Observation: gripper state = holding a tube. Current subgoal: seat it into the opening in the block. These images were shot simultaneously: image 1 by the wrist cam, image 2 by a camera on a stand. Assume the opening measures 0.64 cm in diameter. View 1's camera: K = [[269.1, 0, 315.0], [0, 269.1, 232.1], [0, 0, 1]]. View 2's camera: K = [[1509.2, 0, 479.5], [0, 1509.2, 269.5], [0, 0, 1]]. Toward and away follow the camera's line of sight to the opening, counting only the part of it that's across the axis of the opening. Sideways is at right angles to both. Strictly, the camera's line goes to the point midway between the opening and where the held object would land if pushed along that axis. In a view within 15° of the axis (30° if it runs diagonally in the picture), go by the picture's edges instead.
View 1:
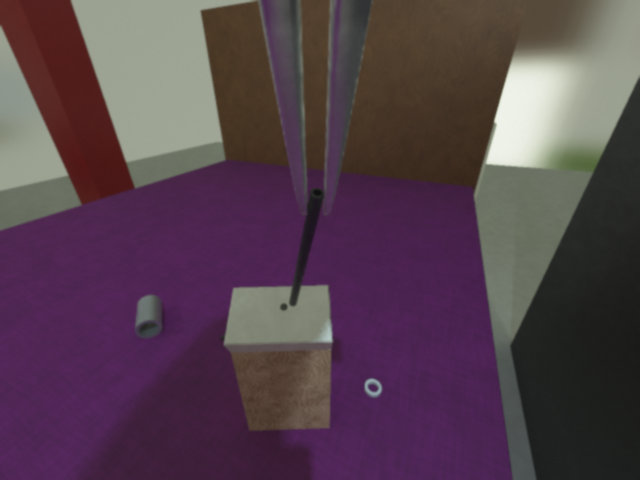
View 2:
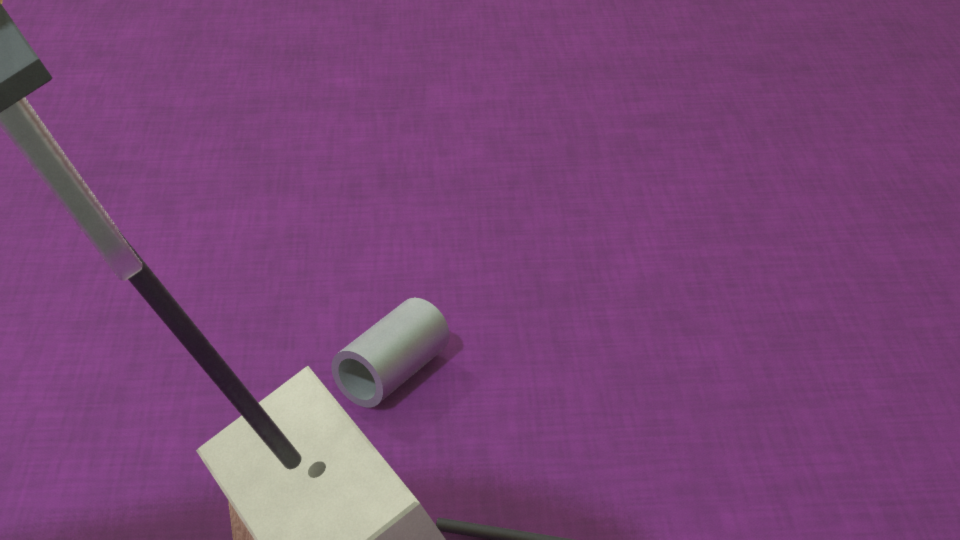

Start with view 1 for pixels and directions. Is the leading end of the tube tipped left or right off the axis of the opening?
Left
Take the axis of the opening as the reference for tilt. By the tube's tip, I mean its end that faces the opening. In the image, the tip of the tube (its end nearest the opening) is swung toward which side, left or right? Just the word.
left
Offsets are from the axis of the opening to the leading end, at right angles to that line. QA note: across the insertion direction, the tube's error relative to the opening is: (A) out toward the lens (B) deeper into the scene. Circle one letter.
A
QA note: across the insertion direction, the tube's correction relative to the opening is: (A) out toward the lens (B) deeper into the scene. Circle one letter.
B
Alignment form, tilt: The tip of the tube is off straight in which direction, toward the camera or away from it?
The tip is off straight by 3° away from the camera.
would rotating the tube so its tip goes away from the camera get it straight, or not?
no
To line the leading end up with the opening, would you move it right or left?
Left
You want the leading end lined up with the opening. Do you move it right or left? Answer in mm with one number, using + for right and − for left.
-7.6
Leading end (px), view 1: (292, 302)
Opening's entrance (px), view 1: (283, 306)
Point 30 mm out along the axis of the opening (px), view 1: (280, 291)
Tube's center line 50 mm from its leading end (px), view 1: (300, 271)
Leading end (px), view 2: (292, 460)
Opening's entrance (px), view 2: (316, 469)
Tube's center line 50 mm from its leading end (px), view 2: (223, 377)
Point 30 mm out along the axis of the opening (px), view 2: (274, 414)
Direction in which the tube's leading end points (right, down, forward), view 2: [0.29, 0.57, 0.77]
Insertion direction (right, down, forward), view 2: [0.37, 0.65, 0.66]
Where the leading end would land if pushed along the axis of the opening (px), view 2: (317, 493)
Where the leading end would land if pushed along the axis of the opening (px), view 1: (294, 311)
